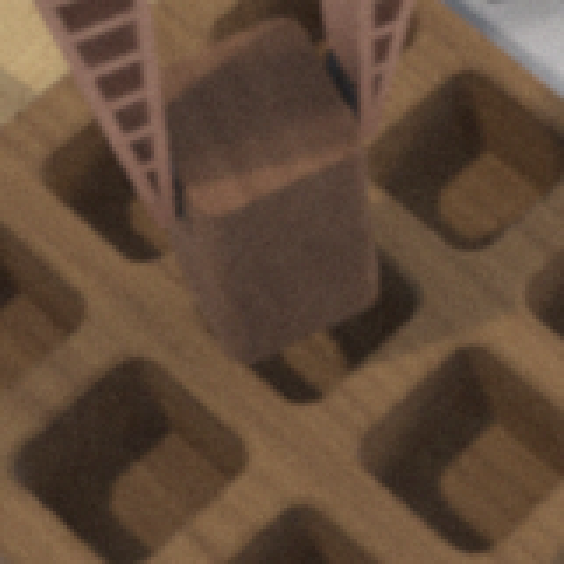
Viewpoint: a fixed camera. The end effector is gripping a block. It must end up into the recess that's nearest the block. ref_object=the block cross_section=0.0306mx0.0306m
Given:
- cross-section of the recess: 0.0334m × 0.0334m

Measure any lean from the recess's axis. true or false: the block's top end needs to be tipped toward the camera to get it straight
false

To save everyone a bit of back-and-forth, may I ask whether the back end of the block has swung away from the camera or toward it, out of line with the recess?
Toward

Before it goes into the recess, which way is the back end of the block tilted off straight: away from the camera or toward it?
The back end is tilted 2° toward the camera.

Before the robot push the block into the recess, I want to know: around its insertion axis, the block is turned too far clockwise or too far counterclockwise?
Too far clockwise

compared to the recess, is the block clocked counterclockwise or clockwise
clockwise

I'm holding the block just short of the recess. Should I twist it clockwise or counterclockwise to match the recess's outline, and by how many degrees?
Counterclockwise, 18 degrees.

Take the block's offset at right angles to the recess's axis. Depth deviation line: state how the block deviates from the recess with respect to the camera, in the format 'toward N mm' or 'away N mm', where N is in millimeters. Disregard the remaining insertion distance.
toward 3.1 mm

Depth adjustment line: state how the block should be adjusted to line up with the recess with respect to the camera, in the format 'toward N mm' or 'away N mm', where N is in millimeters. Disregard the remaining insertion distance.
away 3.1 mm

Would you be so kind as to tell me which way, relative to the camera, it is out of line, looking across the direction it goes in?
Toward the camera

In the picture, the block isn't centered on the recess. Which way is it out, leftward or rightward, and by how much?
Leftward, 4.7 mm

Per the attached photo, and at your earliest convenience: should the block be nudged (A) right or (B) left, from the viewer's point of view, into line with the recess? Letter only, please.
A

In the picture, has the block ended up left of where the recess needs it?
Yes
